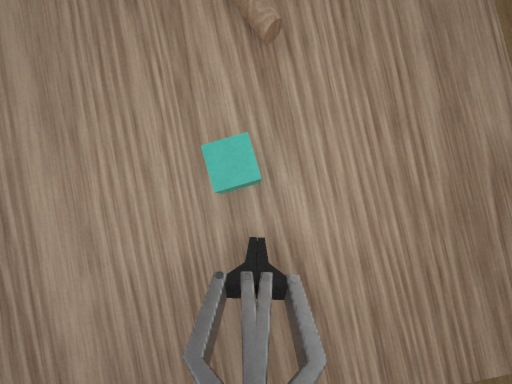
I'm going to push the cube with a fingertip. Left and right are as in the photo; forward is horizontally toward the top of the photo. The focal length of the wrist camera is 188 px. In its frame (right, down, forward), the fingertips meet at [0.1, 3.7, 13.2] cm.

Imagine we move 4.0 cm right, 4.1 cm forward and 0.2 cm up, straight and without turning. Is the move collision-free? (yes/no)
yes

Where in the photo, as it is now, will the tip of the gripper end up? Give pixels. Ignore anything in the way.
[314, 185]

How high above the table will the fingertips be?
1.6 cm
